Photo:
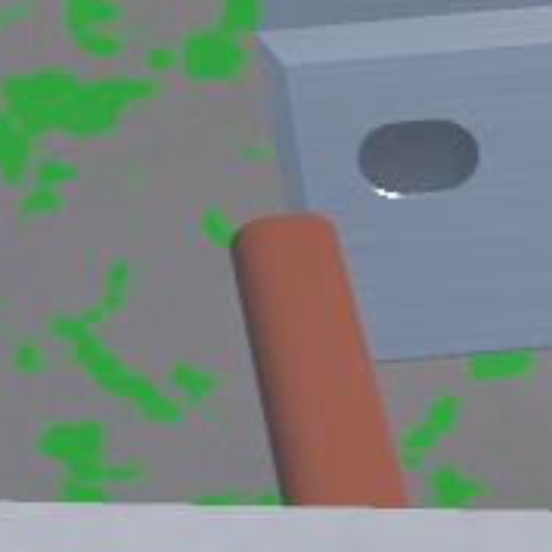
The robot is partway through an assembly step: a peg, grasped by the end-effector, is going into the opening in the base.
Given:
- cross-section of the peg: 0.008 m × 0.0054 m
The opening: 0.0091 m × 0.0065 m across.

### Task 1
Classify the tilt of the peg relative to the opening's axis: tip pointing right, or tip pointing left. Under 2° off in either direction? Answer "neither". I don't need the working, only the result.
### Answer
left

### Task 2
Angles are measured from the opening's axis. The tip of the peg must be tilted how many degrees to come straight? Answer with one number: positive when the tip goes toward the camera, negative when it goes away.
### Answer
-2°

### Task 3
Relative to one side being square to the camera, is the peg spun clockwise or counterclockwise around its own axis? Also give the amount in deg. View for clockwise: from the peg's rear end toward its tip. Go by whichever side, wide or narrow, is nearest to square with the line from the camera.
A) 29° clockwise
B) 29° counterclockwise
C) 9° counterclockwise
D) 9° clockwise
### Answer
D

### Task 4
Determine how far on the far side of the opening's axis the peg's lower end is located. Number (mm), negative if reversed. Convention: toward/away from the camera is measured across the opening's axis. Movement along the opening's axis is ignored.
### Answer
+3.0

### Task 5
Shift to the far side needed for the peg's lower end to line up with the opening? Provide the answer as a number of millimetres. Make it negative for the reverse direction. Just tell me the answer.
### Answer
-3.0

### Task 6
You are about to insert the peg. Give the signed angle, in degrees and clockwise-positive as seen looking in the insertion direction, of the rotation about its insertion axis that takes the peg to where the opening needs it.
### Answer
-6°

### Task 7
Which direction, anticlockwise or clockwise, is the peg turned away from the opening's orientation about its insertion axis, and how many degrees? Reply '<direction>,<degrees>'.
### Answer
clockwise,6

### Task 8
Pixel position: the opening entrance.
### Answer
(418, 158)

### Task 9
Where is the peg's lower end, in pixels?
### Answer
(283, 241)

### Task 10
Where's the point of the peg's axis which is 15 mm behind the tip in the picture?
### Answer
(315, 375)

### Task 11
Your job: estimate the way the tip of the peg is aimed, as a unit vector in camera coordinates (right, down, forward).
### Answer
[-0.21, -0.61, 0.76]

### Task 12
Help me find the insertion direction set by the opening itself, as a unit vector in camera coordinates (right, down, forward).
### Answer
[-0.02, -0.58, 0.82]

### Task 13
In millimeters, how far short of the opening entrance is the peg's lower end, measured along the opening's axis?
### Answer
7.4 mm

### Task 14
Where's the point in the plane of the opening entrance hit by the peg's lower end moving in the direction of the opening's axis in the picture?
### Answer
(288, 185)

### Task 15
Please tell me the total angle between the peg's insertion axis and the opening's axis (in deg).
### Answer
12
